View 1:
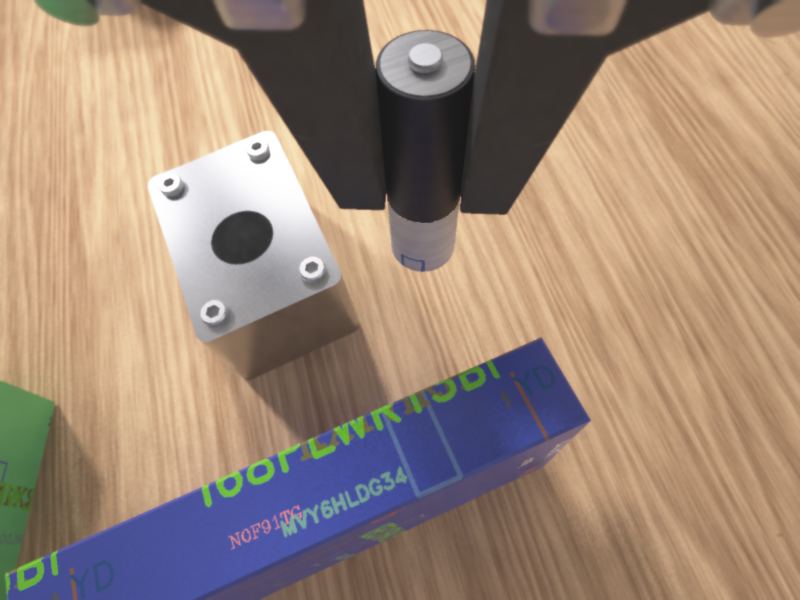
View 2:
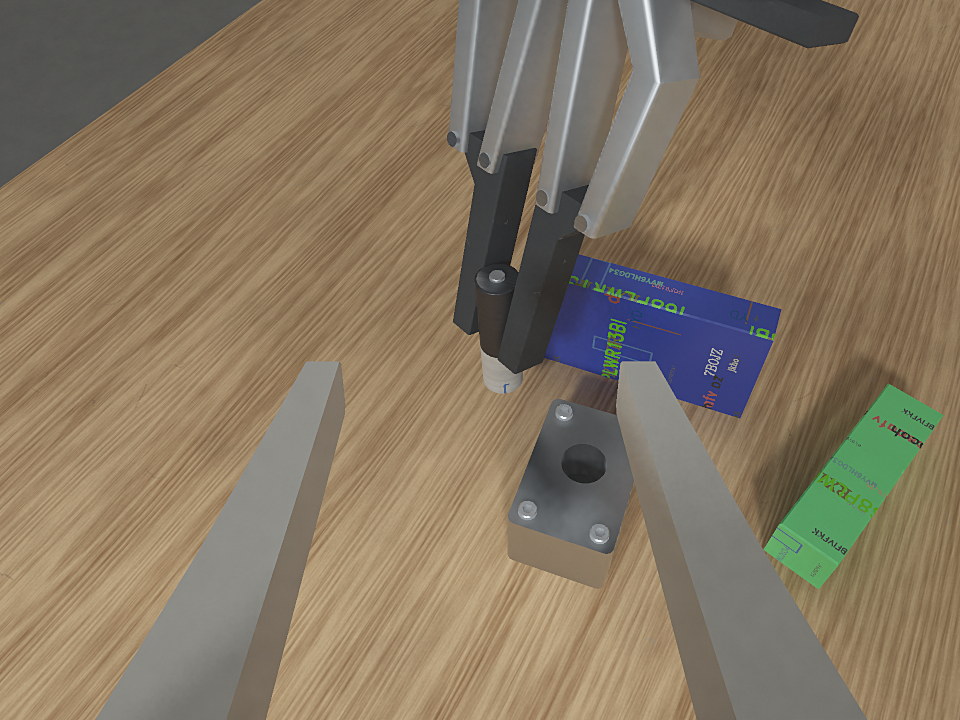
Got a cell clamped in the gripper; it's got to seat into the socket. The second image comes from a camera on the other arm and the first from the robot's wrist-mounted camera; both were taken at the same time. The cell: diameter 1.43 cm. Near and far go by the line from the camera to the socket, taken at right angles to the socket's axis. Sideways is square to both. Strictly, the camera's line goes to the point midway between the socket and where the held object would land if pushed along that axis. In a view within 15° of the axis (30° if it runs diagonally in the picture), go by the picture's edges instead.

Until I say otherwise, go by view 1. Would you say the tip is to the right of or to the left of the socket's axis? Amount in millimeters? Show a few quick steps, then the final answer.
Tip at [422, 244], socket at [242, 236]
Gap along the axis ≈ 1.4 mm
Pushed straight in, it lands at [423, 248]
Its miss has a component of 165.0 px right
Scale that way ≈ 4.29 px/mm
Offset = 165.0 / 4.29 = 38.5 mm
=> 38.5 mm right
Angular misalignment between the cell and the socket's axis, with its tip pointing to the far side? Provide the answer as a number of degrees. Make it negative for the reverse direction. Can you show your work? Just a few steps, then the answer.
Tip at [422, 244]
50 mm back along its center line: [425, 62]
If it were straight, that would be at [406, 62]
The difference has a component of 5.3 px to the near side
At about 5.18 px/mm, that's 5.3 / 5.18 = 1.0 mm
Its upper end leans asin(1.0 / 50) = 1° that way, so its tip points to the far side
=> 1
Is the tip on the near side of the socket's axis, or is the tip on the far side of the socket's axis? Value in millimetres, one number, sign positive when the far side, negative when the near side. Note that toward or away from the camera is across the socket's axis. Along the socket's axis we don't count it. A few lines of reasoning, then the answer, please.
View 1: tip at [422, 244], socket at [242, 236]
View 2: tip at [503, 378], socket at [583, 463]
Let g be the gap along the axis, d the offset away from view 1's camera, and s the offset to the right in view 1
s ≈ 38.4 mm
In view 1 it looks -21.6 mm out along the axis: 0.62 g + 0.76 d - 0.18 s = -21.6
In view 2 it looks 24.9 mm out along the axis: 0.51 g - 0.84 d + 0.19 s = 24.9
Solving: g = 1.1 mm, d = -20.3 mm
=> -20.3
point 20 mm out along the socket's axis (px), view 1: [208, 185]
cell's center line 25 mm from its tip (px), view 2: [500, 331]
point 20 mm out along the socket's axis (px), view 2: [589, 430]
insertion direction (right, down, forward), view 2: [0.02, 0.61, 0.79]
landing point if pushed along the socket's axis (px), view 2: [503, 380]
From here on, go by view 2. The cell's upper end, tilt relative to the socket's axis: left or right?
left
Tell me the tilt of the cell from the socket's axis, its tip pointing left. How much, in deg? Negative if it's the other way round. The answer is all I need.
-2
